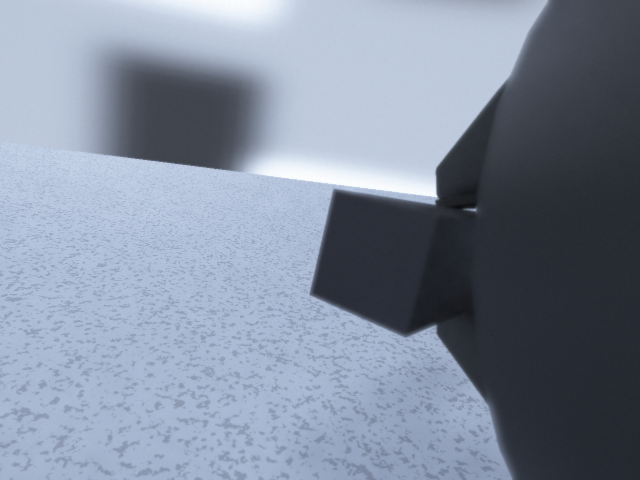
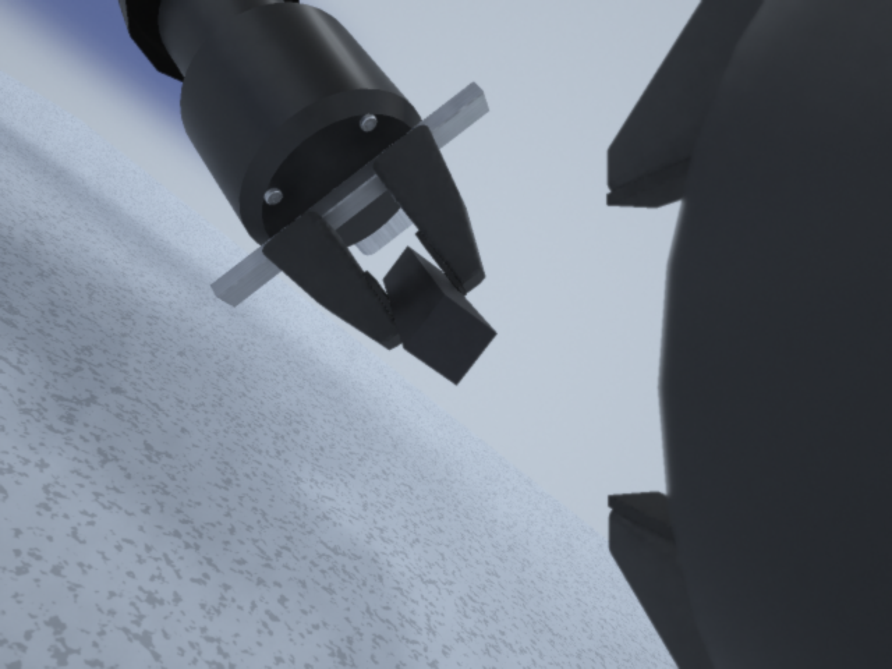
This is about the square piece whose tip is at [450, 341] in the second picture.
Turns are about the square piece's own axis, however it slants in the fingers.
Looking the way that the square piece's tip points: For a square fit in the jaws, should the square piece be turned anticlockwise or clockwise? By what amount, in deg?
anticlockwise, 16°
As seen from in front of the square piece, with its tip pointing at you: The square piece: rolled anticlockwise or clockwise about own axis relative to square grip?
anticlockwise
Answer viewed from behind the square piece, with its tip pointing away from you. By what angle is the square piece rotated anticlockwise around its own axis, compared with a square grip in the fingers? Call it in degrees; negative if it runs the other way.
-16
